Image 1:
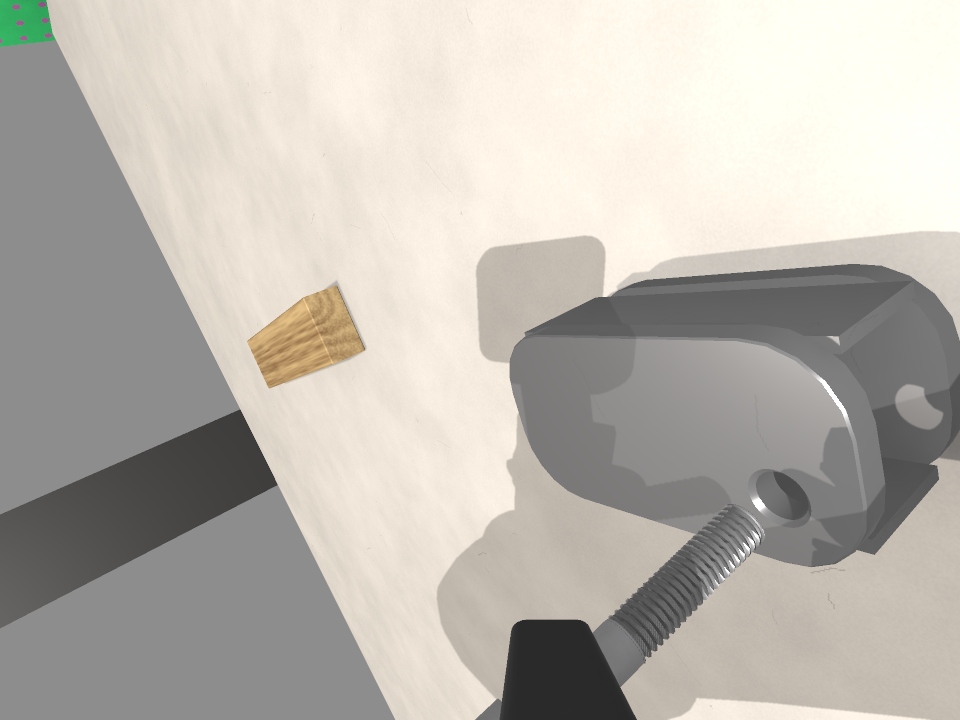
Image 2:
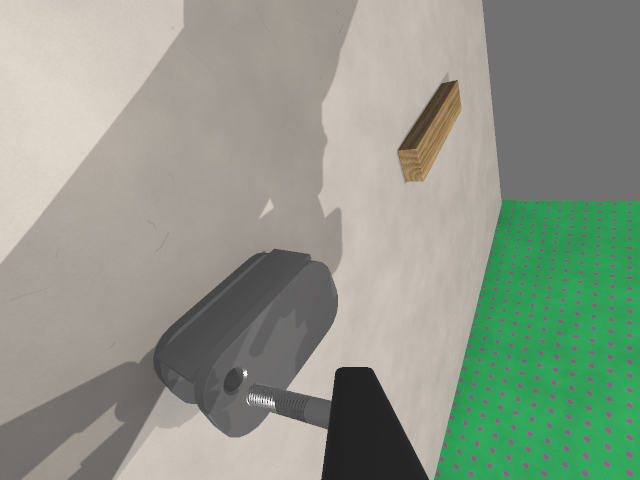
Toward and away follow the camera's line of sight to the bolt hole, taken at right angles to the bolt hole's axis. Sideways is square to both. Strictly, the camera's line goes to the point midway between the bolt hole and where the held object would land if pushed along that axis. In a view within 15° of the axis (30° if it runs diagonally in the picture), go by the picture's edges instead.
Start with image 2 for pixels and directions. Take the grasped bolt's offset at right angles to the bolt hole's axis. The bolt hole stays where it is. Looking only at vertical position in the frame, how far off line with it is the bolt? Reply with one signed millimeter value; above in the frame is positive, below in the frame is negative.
-1 mm
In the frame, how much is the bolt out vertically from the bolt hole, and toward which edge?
1 mm, toward the bottom edge
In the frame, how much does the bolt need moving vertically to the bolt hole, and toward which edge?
1 mm, toward the top edge
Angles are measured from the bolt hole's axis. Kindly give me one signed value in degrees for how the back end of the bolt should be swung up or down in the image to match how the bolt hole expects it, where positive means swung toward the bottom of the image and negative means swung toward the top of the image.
+9°
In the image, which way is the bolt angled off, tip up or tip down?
Tip down
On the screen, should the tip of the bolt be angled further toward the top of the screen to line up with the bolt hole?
Yes
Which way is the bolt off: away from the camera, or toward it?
away
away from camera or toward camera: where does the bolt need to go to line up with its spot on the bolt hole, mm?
toward camera, 1 mm
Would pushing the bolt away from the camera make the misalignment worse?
Yes
